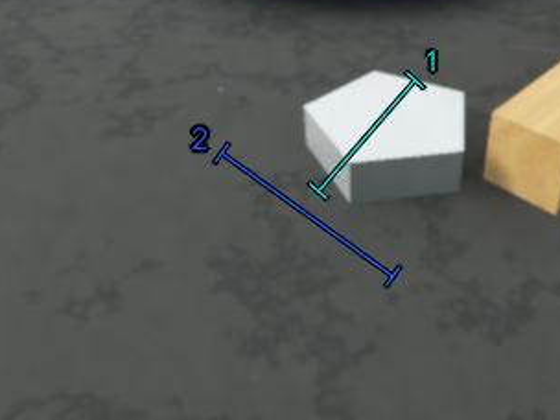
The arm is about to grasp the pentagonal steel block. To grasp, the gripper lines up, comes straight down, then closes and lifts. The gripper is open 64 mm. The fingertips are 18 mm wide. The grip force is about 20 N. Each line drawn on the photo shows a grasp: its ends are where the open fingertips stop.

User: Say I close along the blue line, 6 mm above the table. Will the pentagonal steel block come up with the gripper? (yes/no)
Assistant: no
